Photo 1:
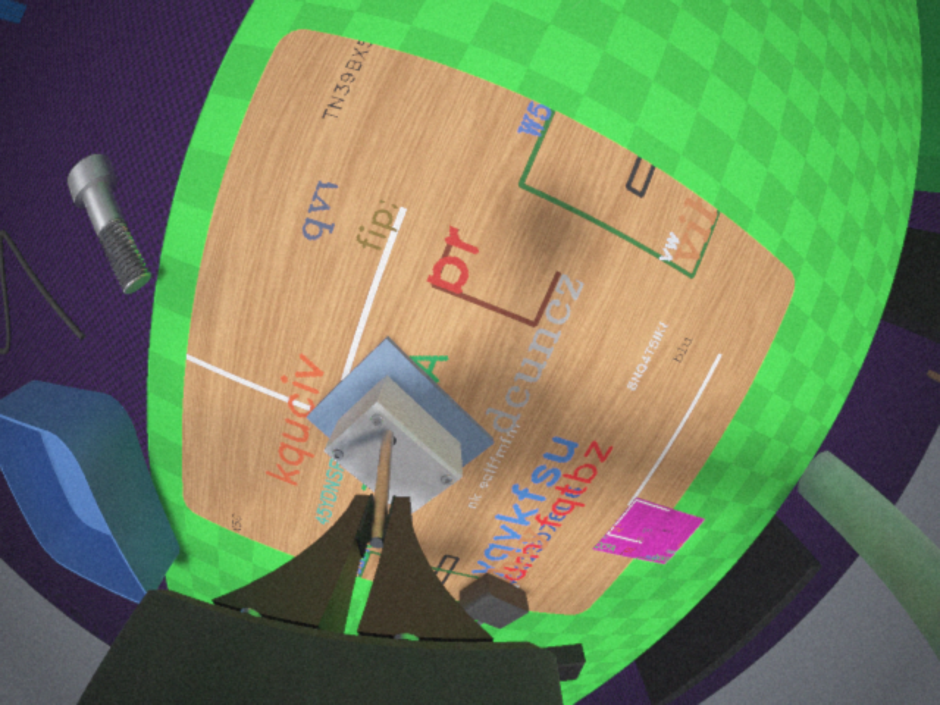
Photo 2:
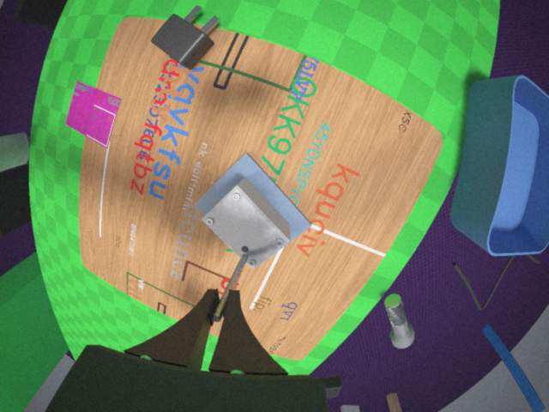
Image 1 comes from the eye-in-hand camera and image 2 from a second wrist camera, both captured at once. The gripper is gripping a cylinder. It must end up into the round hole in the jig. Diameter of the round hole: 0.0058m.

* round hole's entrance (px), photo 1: [390, 440]
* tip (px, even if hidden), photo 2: [245, 256]
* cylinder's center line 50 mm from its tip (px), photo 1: [380, 509]
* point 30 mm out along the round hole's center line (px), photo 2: [236, 271]
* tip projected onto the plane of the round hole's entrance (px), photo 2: [245, 254]
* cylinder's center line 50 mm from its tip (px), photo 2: [224, 300]
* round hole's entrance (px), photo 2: [244, 249]
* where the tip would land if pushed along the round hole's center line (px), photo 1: [388, 431]

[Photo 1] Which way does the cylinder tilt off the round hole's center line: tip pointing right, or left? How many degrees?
left, 4°

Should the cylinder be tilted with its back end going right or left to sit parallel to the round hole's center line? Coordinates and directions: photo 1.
left

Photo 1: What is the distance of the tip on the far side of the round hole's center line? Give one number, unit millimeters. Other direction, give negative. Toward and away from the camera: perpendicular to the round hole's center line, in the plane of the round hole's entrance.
-4.7
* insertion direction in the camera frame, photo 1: [-0.06, -0.32, 0.94]
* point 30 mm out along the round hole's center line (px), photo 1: [381, 480]
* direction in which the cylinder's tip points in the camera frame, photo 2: [0.13, -0.32, 0.94]
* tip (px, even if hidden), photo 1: [388, 434]

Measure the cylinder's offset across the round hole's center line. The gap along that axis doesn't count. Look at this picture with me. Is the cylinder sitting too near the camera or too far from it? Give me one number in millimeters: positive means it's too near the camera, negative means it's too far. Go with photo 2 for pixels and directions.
-4.6 mm
